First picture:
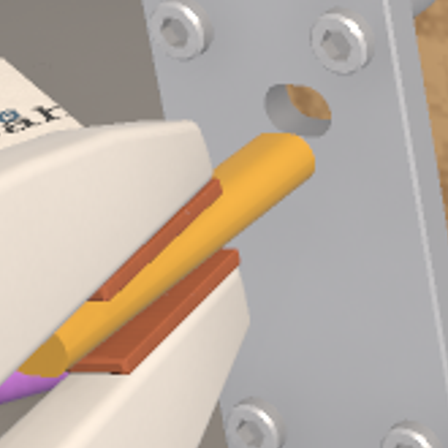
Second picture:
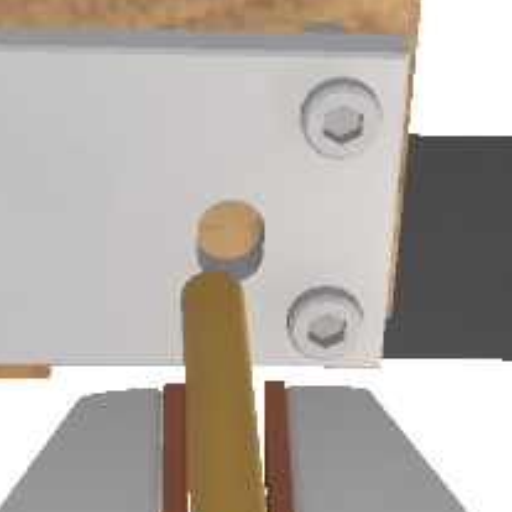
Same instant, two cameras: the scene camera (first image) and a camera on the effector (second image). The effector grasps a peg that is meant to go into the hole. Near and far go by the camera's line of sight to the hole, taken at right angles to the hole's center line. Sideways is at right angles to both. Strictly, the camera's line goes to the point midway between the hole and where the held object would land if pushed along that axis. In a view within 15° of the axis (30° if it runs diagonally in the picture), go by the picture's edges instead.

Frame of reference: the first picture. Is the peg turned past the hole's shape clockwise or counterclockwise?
counterclockwise
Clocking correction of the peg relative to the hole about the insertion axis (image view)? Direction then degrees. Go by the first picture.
CW 4 deg
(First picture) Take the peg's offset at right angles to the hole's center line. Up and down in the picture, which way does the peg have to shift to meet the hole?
Up
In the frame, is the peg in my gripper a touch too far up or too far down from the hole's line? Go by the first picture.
down
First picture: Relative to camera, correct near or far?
Far
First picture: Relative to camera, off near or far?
Near
